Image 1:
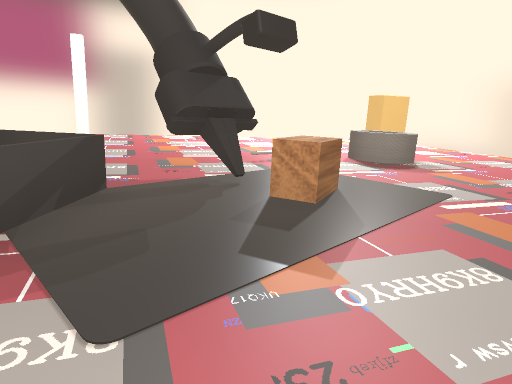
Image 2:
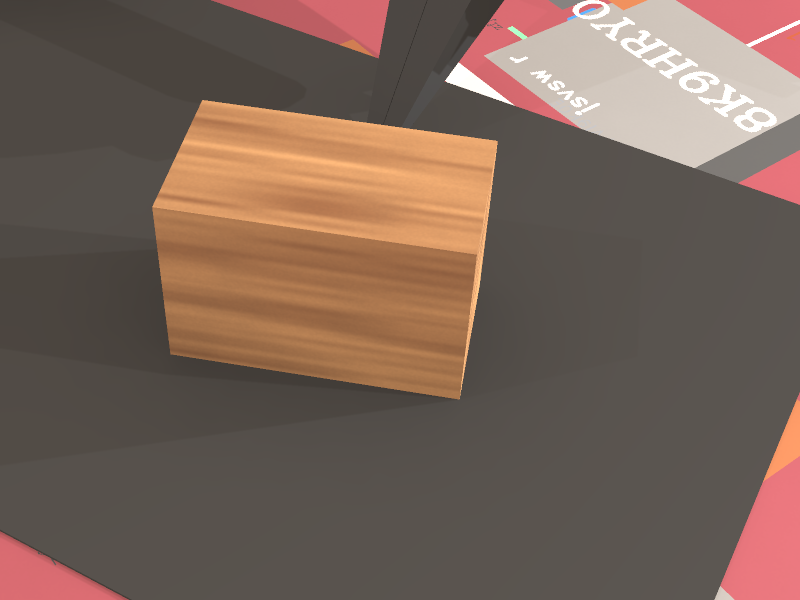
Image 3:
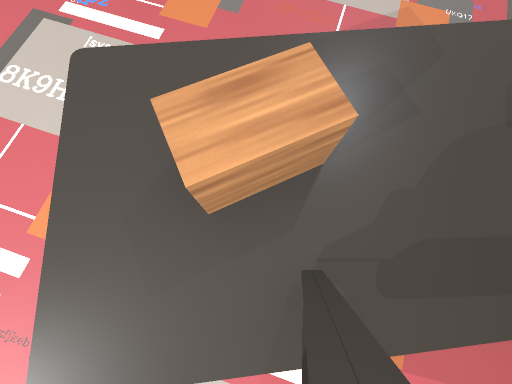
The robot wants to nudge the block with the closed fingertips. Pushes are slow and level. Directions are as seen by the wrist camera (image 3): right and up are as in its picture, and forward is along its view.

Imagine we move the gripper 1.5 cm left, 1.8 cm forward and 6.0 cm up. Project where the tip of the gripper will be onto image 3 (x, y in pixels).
[277, 158]

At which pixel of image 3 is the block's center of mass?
[253, 137]

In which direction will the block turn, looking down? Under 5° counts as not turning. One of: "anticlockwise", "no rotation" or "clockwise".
anticlockwise

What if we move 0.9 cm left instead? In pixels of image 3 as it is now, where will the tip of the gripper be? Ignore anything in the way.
[292, 272]
